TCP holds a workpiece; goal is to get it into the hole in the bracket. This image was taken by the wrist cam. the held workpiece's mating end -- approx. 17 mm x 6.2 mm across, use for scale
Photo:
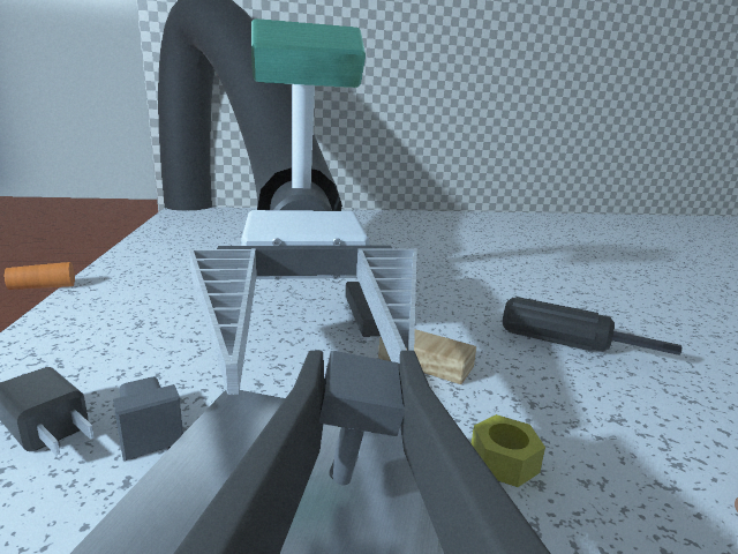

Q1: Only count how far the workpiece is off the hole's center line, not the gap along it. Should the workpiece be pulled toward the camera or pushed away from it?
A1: pushed

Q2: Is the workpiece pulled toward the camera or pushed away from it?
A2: pulled

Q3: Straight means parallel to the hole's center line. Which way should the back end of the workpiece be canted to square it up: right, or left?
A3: It should be canted left.

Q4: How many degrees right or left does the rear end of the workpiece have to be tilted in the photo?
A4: 10° left.

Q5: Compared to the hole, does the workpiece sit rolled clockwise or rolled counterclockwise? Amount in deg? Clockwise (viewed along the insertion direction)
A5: 14° counterclockwise

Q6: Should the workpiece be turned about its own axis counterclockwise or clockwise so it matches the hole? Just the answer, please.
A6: clockwise

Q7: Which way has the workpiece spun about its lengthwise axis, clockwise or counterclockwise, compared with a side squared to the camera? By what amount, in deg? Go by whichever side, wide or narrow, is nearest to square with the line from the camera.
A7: 8° counterclockwise

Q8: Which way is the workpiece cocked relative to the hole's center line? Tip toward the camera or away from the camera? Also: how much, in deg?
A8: 3° away

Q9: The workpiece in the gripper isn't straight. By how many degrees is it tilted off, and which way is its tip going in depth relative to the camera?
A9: 3°, tip away from the camera

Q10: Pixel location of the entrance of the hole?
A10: [344, 462]

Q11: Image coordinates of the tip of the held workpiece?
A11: [342, 466]

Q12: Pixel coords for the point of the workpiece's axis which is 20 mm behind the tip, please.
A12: [354, 420]

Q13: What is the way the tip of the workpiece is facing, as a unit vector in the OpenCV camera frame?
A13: [-0.21, 0.90, 0.37]

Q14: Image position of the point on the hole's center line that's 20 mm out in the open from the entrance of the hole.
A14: [346, 418]

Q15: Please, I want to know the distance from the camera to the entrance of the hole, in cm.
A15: 18.8 cm

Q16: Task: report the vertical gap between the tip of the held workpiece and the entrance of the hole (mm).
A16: 11.7

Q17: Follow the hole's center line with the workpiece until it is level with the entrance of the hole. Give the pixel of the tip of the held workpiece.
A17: [341, 493]
